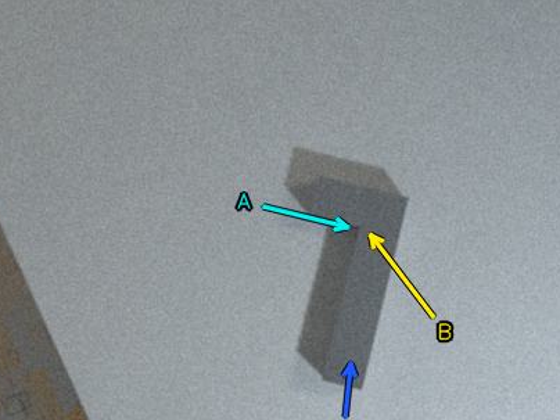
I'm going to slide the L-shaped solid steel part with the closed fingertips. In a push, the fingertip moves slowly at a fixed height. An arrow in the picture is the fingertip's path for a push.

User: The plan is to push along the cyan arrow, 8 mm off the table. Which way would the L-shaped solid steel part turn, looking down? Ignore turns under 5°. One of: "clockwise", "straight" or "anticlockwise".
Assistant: clockwise
